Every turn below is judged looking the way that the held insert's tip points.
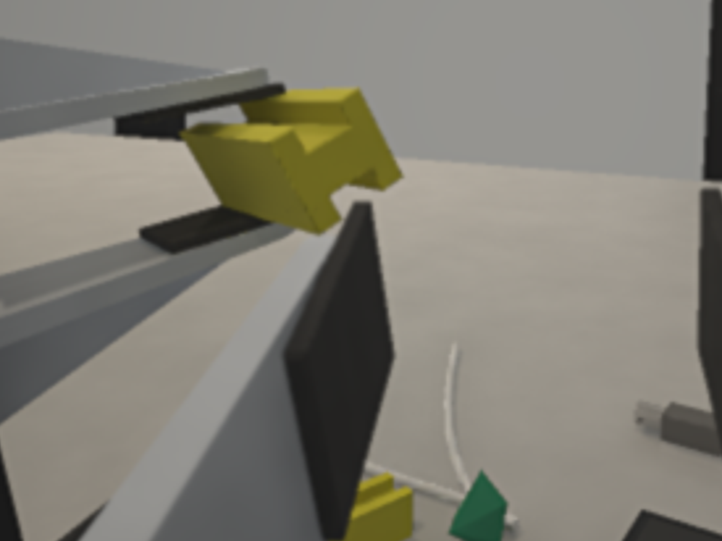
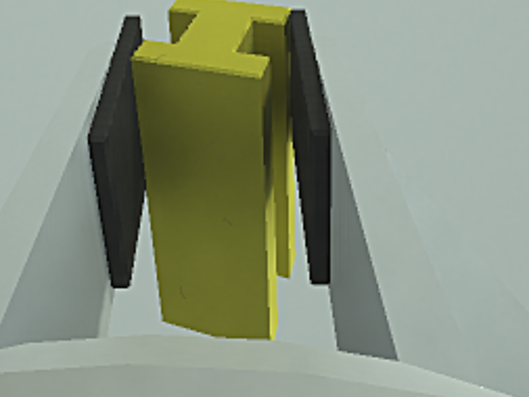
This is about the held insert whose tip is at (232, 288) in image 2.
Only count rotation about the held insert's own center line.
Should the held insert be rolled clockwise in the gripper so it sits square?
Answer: no
